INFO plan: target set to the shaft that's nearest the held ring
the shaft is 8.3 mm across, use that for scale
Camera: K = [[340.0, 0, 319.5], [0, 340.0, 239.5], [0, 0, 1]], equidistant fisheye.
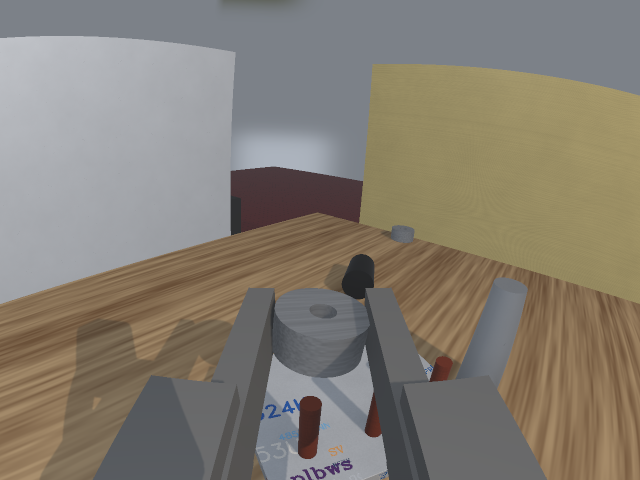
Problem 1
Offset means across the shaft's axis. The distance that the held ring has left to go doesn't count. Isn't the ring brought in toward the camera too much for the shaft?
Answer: No

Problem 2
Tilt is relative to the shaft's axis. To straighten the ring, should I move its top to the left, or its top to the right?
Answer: Top to the left

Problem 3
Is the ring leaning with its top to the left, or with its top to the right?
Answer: Top to the right

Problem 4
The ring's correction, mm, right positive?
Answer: -0.6 mm
